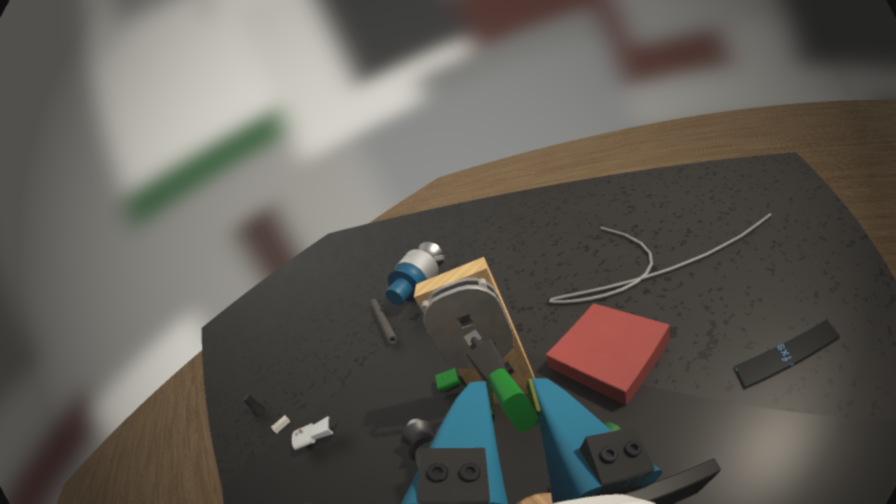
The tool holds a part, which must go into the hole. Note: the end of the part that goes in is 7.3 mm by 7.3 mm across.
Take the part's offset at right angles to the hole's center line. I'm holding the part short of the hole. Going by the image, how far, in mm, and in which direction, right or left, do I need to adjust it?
3 mm, left
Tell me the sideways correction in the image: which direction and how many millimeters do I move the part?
Left, 3 mm
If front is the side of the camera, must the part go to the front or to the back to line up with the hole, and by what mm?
To the back, 2 mm.
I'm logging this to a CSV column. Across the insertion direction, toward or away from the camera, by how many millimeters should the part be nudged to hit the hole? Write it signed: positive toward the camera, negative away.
-2
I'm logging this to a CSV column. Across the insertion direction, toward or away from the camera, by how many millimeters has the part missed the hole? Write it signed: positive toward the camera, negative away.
2
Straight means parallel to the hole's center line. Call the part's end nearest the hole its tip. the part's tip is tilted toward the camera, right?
no
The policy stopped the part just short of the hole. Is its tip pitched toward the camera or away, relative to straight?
Its tip is pitched away from the camera.
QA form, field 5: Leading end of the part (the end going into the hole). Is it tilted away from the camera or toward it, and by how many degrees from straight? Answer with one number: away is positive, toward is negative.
13°
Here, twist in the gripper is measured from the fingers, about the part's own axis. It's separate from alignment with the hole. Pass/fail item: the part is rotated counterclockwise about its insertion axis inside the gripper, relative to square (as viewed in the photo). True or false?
True
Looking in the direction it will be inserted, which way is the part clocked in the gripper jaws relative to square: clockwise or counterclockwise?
Counterclockwise
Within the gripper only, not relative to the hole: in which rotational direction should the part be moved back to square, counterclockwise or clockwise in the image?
Clockwise
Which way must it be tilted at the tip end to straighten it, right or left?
right
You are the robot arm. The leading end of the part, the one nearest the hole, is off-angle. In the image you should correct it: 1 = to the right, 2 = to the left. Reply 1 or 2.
1
